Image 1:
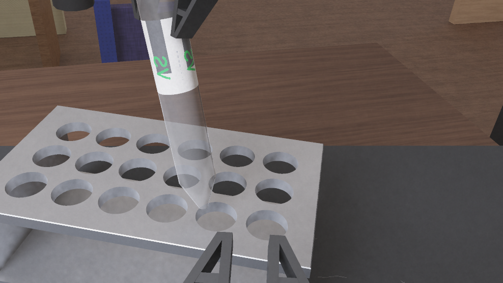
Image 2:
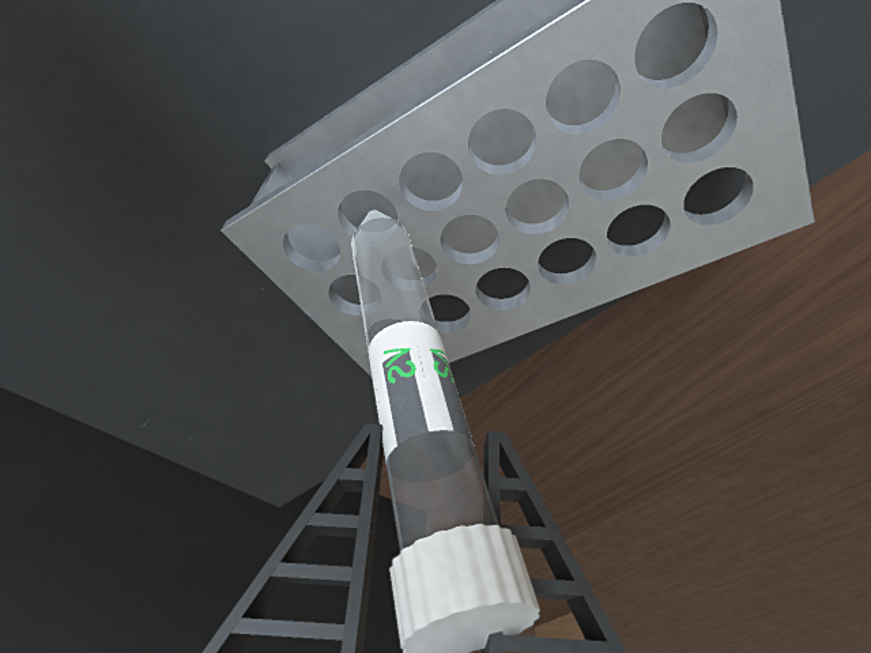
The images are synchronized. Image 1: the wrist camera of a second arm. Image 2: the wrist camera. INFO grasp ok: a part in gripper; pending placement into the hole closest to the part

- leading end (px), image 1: (203, 206)
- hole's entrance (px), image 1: (216, 216)
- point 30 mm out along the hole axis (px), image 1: (216, 167)
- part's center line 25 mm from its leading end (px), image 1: (193, 159)
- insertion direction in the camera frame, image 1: [-0.05, 0.82, 0.58]
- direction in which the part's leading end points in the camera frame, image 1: [0.14, 0.90, 0.42]
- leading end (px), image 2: (374, 216)
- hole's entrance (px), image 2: (367, 217)
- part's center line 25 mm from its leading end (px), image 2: (385, 262)
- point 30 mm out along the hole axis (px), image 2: (353, 272)
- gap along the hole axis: 7.3 mm
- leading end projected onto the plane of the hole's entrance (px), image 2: (377, 204)
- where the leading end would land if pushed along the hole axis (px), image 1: (203, 217)
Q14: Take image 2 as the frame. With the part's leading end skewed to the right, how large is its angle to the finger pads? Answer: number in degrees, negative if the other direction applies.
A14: -14.6
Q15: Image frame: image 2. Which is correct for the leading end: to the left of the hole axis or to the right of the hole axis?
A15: right
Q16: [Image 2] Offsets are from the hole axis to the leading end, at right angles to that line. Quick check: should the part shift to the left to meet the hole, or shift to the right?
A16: It should shift to the left.
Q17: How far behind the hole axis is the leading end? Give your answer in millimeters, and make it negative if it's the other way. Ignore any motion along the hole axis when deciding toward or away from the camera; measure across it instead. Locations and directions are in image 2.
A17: -5.9
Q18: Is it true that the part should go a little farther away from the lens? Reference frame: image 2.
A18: Yes
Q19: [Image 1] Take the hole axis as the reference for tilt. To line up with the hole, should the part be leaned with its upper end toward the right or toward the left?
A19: Its upper end should be leaned toward the right.
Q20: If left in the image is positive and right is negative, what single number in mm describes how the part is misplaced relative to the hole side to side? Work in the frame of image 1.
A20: +6.1 mm
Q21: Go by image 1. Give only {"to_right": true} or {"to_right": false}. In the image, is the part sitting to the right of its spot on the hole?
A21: {"to_right": false}
